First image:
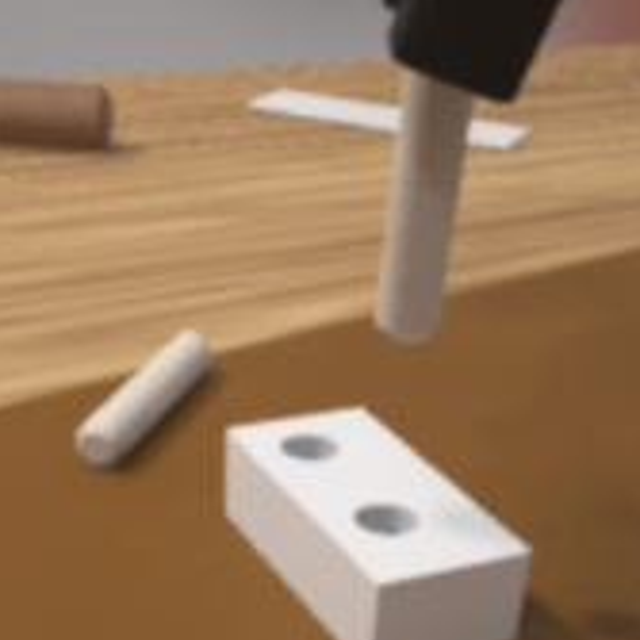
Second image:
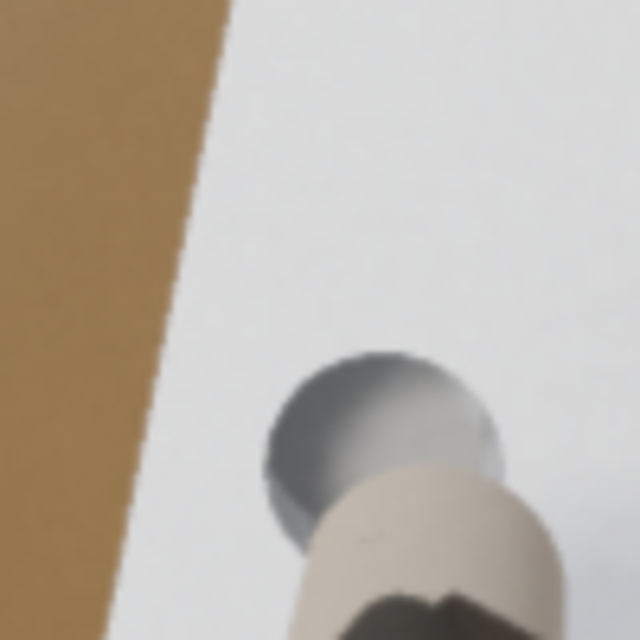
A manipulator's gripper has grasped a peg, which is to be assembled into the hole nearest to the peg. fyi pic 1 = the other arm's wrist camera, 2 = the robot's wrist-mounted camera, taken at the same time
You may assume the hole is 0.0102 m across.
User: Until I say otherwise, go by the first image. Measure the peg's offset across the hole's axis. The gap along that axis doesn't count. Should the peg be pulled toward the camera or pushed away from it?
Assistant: pulled
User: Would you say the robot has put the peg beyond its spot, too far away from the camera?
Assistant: Yes
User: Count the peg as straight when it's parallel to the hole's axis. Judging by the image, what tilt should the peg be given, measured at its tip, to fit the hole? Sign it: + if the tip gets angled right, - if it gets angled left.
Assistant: 2°
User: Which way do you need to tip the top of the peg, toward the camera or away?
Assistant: away
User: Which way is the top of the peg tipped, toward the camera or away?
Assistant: toward
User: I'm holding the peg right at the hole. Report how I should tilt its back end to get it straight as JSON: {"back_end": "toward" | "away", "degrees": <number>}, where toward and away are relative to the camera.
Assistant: {"back_end": "away", "degrees": 10}
